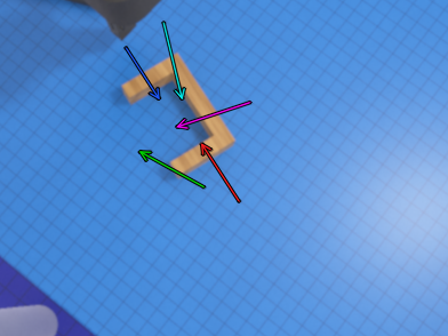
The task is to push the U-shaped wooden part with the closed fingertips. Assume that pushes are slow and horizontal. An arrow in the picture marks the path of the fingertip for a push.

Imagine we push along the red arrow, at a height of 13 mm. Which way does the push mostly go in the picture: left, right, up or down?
up

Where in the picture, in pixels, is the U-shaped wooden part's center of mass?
(185, 111)

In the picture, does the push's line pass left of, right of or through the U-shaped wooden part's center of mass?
Through it

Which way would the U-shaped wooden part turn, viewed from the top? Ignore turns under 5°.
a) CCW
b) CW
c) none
c
